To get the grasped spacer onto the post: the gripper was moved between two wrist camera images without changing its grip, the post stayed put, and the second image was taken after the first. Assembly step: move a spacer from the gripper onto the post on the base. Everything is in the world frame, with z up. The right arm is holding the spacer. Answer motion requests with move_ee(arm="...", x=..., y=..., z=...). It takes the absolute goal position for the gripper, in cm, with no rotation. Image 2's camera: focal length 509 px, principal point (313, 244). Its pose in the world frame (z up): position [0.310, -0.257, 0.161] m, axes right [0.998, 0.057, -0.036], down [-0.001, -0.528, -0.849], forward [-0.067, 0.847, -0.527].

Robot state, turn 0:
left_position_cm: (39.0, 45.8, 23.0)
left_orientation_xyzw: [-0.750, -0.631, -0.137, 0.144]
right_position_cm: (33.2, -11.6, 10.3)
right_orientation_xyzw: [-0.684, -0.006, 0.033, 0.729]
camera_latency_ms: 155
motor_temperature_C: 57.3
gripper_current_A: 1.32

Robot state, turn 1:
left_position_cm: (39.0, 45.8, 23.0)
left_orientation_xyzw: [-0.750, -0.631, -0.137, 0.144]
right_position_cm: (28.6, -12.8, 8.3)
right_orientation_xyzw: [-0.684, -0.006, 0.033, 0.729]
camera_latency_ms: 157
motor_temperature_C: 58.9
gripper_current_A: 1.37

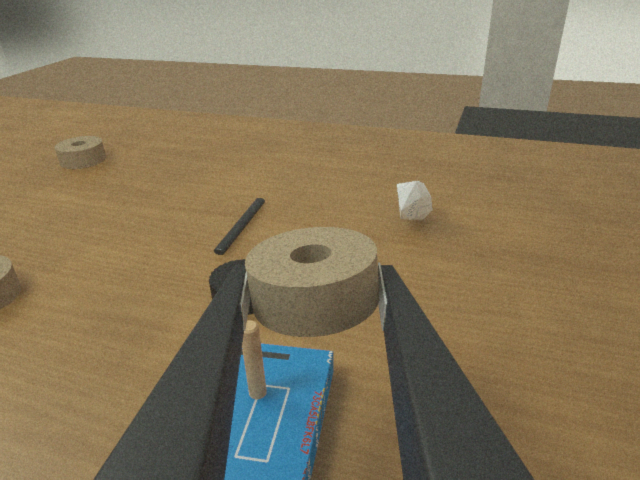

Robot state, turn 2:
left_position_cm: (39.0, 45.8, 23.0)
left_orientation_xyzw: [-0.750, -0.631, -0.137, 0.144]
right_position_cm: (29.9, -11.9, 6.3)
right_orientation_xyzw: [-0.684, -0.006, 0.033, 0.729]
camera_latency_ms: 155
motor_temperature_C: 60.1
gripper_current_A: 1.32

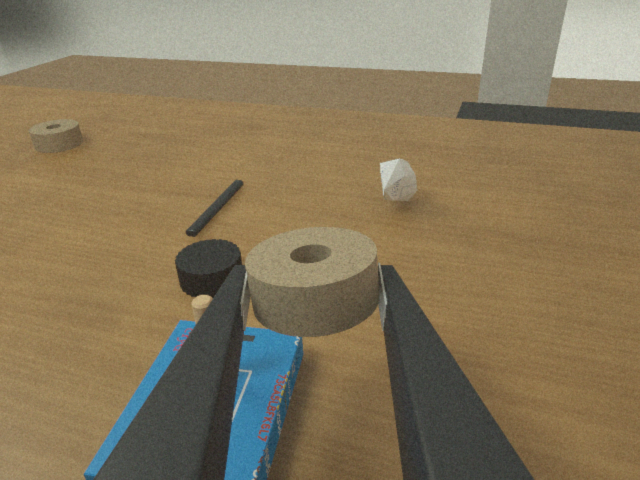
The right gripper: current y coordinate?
-11.9 cm
